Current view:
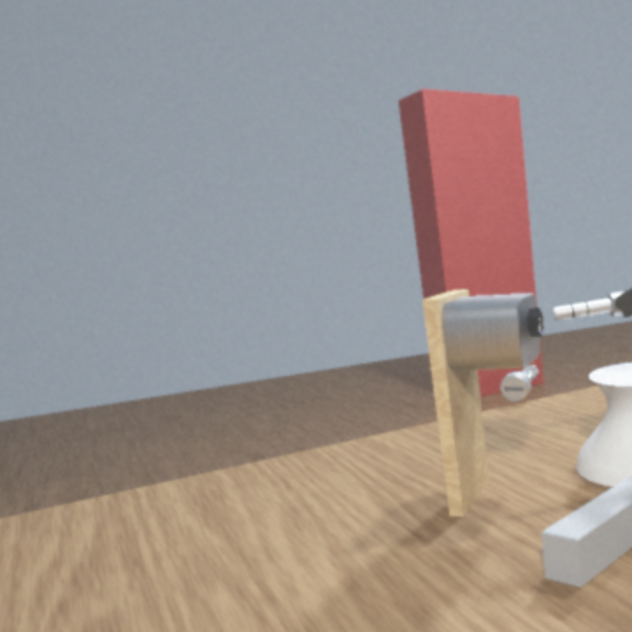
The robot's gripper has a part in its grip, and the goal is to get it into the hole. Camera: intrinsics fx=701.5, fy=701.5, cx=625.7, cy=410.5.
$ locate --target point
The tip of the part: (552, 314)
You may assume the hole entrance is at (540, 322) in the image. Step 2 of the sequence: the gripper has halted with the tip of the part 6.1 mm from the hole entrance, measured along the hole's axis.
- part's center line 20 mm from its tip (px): (592, 308)
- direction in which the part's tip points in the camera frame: [-0.93, 0.20, -0.32]
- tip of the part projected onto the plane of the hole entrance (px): (540, 315)
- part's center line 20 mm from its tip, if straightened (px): (594, 312)
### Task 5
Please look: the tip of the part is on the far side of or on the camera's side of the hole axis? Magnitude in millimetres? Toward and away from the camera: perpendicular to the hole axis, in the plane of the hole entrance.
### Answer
Unclear from this view: probably between 6.0 mm to the camera's side and 11.0 mm to the far side. I'd look again from closer, or from another side.
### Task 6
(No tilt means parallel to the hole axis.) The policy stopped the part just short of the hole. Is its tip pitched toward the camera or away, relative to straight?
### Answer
Its tip is pitched toward the camera.
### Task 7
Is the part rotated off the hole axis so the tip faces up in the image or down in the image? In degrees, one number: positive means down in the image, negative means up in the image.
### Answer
6
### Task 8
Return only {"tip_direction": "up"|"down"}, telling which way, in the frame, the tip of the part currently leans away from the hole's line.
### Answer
{"tip_direction": "down"}
